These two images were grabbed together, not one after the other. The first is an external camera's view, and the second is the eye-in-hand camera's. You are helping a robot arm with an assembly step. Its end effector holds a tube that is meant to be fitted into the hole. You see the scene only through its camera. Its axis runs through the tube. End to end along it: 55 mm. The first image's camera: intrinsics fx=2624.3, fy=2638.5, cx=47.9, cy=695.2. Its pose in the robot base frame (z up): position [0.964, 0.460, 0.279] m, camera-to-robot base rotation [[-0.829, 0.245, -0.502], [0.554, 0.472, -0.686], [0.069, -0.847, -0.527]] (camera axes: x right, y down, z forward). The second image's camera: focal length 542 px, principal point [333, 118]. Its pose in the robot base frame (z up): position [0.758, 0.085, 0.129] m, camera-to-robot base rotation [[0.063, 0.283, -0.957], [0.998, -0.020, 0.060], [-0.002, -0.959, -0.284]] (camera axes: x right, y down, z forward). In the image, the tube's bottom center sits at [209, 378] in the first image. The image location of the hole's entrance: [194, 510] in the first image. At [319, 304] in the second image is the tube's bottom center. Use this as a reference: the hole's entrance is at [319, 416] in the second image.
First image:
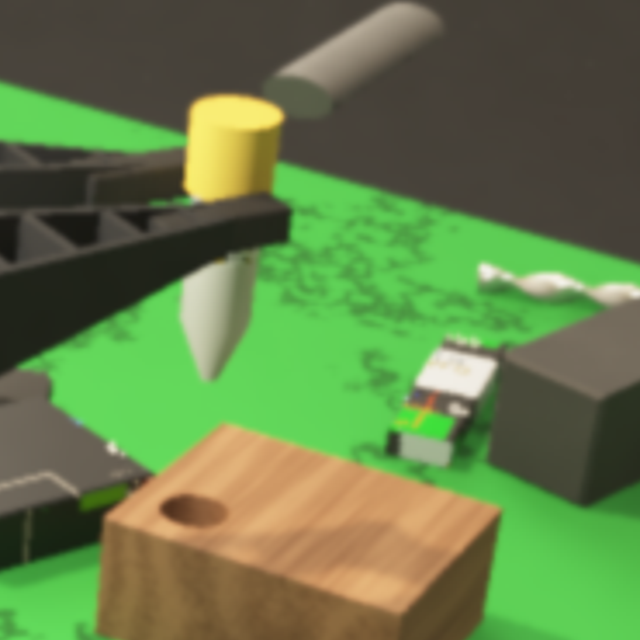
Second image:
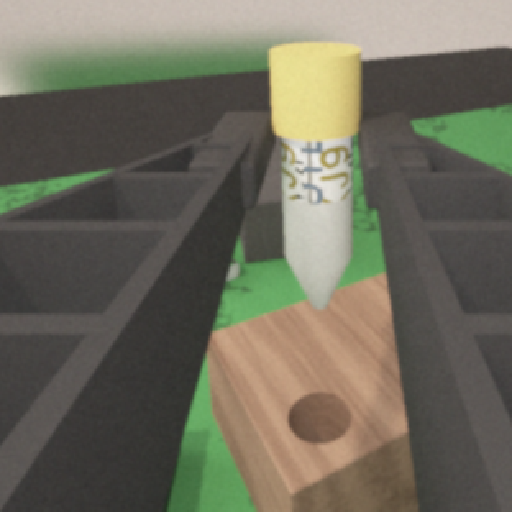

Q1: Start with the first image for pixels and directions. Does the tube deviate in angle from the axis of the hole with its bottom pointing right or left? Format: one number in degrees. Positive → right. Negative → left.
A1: 0
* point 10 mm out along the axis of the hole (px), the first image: [199, 467]
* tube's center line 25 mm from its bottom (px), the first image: [221, 260]
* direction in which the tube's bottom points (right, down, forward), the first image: [-0.06, 0.85, 0.53]
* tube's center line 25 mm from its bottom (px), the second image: [318, 197]
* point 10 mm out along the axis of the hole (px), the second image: [319, 381]
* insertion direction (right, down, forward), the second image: [0.00, 0.96, 0.28]
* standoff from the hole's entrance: 30 mm
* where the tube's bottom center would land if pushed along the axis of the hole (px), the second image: [321, 416]
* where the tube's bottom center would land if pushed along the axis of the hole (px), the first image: [194, 511]
